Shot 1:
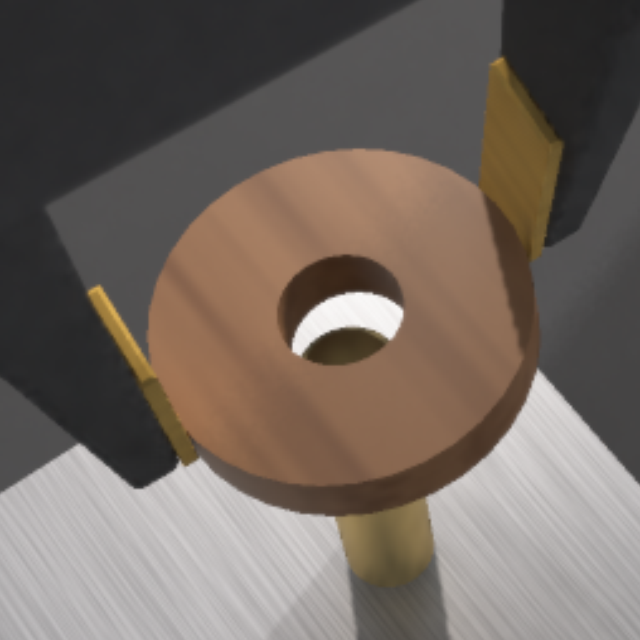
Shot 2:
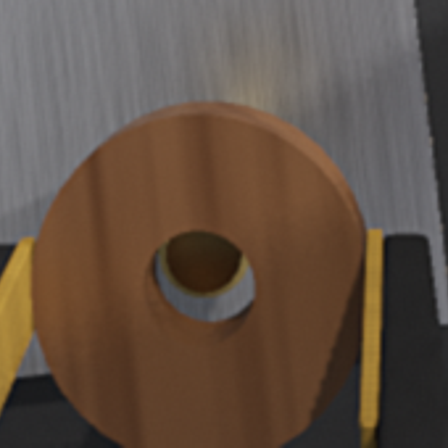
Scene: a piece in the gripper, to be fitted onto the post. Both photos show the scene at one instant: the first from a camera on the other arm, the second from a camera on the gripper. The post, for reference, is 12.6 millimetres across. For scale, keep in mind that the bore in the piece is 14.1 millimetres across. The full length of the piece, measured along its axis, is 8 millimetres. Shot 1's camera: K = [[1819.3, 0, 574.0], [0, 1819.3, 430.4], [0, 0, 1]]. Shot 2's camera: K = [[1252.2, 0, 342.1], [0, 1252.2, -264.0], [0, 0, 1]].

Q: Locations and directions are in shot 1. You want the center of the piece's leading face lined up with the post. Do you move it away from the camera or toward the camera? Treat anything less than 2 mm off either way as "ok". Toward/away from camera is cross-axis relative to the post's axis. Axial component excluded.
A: ok

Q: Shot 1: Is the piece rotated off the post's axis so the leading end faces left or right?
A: Right

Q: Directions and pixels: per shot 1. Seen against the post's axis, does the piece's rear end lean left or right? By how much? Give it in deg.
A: Left, 4°
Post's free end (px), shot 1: (348, 368)
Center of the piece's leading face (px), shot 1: (353, 345)
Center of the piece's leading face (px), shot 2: (209, 265)
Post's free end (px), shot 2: (203, 254)
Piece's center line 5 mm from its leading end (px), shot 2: (202, 279)
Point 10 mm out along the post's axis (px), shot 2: (195, 283)
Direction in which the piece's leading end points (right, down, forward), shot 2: [0.06, 0.07, 1.00]
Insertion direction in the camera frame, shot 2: [0.00, 0.04, 1.00]
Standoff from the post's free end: 4.2 mm
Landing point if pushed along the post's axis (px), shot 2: (212, 253)
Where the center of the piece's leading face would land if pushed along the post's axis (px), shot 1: (357, 363)

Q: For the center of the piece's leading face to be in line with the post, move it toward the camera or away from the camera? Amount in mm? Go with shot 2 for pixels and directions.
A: Away, 0.4 mm

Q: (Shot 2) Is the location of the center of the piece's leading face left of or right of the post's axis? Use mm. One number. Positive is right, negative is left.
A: +1.1

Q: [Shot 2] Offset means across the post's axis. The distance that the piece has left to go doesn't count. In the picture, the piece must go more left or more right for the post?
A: More left

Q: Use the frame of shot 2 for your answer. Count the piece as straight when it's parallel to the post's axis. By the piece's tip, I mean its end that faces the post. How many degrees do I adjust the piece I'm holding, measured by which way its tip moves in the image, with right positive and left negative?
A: -4°

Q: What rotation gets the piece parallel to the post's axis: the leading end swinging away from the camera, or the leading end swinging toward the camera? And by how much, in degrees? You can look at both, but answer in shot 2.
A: Toward, 1°
